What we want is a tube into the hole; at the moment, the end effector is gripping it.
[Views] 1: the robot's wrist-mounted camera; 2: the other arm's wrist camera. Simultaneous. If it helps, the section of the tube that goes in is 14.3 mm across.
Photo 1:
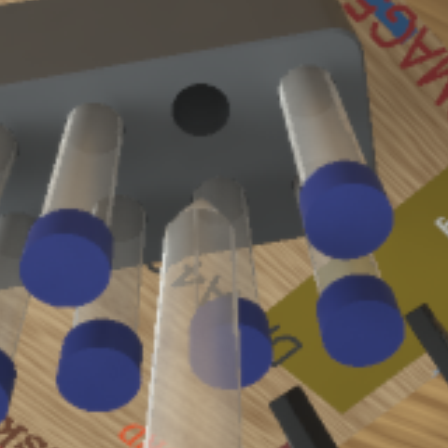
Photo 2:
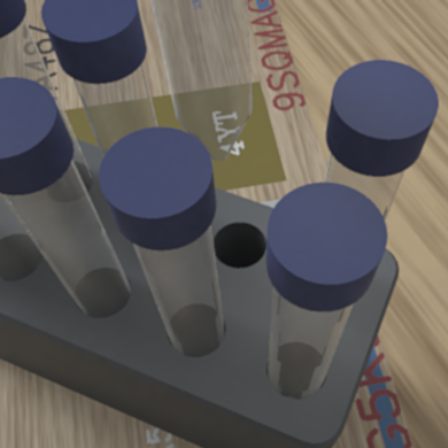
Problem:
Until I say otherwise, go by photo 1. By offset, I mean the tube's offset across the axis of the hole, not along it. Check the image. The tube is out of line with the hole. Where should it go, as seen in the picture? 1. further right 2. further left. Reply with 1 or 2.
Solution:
1

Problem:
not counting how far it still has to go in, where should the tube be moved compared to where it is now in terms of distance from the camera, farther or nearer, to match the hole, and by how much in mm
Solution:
nearer, 4.3 mm

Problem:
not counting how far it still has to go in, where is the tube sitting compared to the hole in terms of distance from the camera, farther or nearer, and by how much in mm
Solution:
farther, 4.3 mm

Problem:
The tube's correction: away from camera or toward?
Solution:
Toward the camera.

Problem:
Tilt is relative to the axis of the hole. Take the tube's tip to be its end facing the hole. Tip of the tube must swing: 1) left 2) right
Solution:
1

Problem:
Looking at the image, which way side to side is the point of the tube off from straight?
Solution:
Right
